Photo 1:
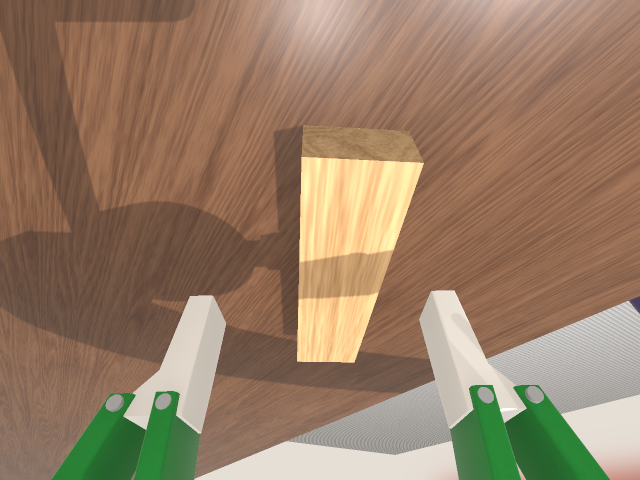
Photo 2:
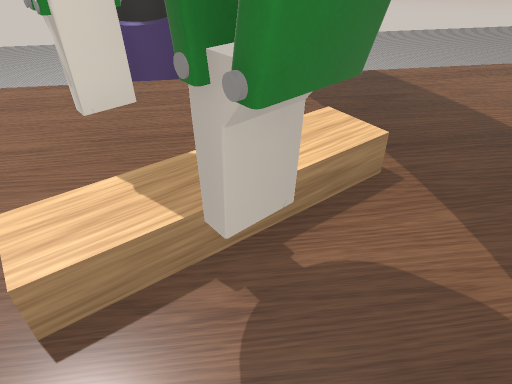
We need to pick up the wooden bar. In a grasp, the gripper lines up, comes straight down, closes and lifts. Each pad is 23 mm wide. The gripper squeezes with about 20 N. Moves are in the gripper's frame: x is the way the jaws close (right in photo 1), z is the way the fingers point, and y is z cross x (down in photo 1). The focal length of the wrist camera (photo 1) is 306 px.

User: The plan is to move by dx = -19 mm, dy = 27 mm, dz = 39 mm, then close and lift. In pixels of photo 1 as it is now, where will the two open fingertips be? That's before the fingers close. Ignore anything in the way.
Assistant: (213, 276) and (363, 273)

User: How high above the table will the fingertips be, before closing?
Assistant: 11 mm

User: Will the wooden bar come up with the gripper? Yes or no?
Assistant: No

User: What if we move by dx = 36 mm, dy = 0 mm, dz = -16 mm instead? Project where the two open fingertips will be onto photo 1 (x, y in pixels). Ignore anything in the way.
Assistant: (302, 344) and (526, 339)

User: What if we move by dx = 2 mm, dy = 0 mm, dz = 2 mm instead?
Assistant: (225, 306) and (428, 302)

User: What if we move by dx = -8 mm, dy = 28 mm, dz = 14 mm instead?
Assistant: (224, 316) and (391, 312)

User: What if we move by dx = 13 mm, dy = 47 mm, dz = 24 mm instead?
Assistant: (270, 316) and (419, 313)
